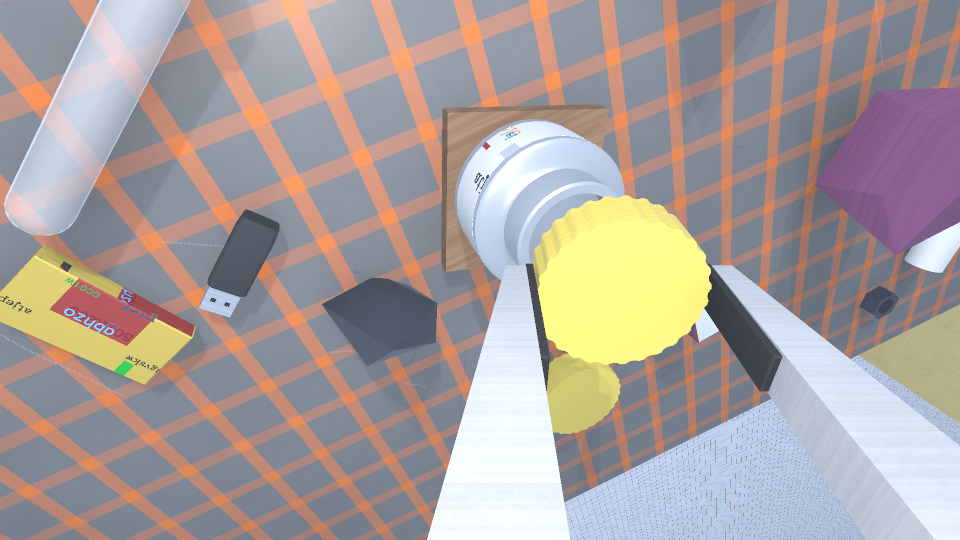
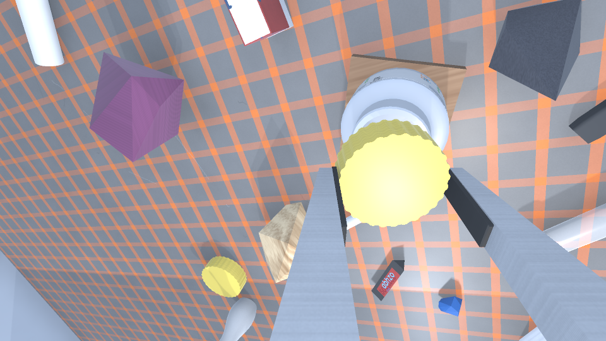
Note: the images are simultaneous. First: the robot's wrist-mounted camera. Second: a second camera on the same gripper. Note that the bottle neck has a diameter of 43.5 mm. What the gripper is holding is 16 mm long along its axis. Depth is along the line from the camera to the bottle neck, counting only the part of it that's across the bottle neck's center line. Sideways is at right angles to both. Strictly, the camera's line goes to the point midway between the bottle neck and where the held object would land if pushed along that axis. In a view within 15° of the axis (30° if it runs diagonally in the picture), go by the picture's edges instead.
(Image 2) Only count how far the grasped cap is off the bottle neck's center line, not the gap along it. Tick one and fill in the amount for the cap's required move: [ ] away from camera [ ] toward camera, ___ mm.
Toward camera, 1.1 mm
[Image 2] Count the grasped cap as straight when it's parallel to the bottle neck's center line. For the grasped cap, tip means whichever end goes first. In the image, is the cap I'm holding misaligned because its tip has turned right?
No
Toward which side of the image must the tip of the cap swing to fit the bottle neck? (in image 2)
Right
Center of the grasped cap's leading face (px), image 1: [609, 269]
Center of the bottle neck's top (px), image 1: [575, 240]
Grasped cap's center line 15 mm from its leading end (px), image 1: [621, 296]
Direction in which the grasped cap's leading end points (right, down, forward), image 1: [0.00, -0.51, 0.86]
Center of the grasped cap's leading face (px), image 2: [385, 166]
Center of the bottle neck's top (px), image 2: [389, 145]
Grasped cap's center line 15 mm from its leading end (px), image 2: [392, 183]
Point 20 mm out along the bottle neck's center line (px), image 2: [386, 161]
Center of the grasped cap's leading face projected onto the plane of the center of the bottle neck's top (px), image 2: [389, 146]
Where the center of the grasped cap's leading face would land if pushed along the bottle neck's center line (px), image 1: [575, 238]
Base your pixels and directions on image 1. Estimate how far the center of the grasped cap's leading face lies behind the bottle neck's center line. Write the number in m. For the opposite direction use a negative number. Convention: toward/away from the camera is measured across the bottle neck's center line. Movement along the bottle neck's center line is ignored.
-0.0009
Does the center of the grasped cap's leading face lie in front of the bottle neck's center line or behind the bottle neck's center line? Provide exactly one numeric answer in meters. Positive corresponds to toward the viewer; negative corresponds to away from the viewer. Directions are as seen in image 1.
0.0009
